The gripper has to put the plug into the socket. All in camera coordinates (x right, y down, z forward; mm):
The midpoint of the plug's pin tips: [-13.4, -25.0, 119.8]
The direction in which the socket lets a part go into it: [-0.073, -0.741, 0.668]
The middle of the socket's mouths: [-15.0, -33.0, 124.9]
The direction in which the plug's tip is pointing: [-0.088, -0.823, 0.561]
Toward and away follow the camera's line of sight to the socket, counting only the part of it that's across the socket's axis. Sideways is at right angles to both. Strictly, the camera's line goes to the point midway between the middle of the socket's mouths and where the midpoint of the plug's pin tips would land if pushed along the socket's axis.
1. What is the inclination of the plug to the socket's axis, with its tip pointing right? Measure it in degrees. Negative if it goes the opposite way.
-2
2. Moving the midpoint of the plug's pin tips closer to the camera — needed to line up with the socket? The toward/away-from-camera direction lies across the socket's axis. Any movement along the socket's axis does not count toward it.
Yes
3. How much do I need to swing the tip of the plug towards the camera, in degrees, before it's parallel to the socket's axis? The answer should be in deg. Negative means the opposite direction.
-8
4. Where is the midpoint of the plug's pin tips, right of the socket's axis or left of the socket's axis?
Right
